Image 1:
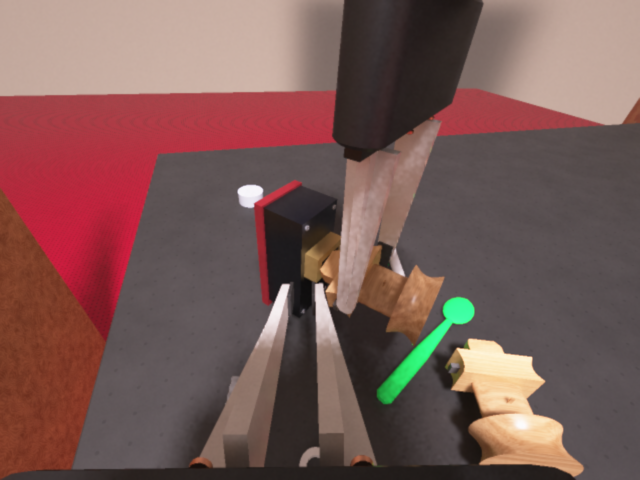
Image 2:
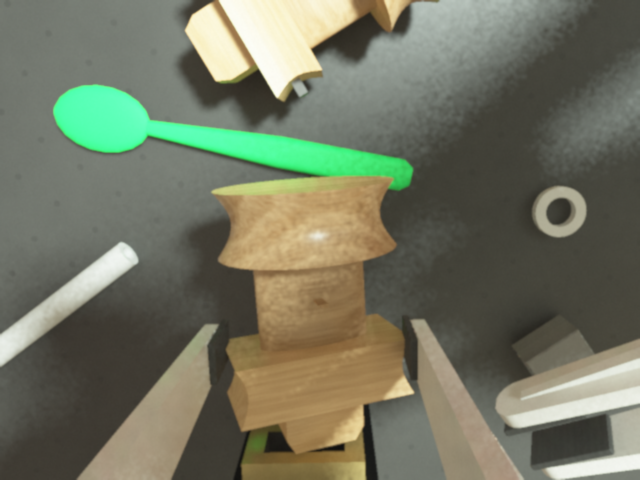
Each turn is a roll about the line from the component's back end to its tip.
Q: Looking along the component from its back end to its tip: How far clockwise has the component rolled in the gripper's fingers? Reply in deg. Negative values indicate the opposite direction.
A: -19.3
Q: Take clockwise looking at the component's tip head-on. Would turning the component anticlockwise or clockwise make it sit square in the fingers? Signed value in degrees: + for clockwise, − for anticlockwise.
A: -19.3
